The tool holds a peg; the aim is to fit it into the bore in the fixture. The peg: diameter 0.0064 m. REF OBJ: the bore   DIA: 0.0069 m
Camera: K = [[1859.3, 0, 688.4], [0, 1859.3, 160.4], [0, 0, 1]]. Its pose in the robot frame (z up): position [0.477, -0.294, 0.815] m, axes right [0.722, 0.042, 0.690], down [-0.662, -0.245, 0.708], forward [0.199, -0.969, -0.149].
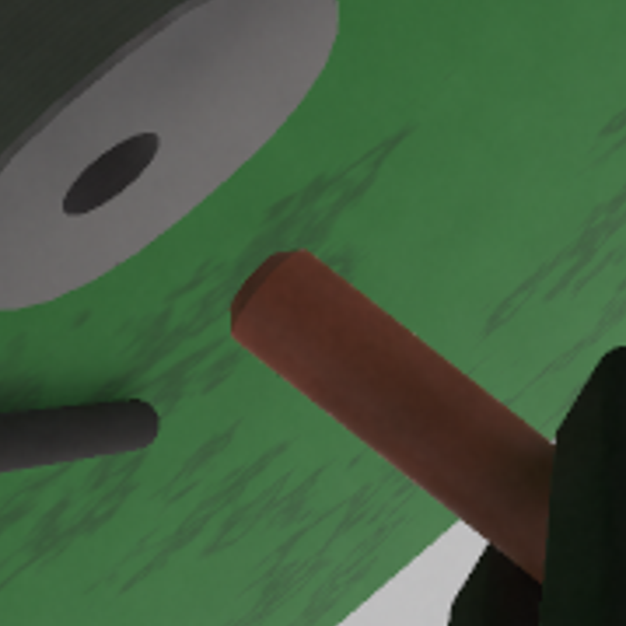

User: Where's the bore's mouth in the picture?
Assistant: (111, 174)

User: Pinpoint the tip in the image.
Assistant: (255, 282)

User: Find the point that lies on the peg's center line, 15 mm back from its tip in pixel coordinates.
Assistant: (464, 447)

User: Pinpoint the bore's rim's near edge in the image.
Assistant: (97, 158)

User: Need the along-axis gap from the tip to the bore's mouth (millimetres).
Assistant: 11.4

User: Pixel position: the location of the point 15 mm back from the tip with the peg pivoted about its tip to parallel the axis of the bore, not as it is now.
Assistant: (434, 478)

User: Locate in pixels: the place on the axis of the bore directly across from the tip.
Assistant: (239, 315)

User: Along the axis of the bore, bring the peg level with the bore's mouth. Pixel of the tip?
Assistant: (123, 138)

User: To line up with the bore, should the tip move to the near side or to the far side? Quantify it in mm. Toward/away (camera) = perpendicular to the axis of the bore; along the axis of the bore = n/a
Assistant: 3.3 mm to the far side

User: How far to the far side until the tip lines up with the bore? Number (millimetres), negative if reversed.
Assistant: 3.3

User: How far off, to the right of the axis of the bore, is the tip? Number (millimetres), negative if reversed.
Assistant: 1.9

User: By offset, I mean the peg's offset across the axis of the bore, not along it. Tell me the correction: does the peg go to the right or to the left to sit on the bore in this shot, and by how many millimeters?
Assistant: To the left, 1.9 millimeters

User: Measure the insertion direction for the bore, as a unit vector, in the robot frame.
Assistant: [0.00, 0.00, -1.00]

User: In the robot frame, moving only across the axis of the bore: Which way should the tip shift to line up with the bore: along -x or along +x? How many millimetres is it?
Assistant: 2.0 mm -x

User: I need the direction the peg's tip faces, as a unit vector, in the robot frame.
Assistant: [-0.15, 0.04, -0.99]

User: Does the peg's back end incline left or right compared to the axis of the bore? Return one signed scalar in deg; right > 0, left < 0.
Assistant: 9

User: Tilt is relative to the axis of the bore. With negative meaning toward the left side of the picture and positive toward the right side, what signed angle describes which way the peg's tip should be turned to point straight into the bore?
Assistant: +9°

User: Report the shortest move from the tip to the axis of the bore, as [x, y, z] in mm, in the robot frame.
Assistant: [-2.0, -3.2, 0.0]

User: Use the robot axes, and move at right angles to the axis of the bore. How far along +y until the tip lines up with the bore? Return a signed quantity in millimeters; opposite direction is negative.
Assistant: -3.2
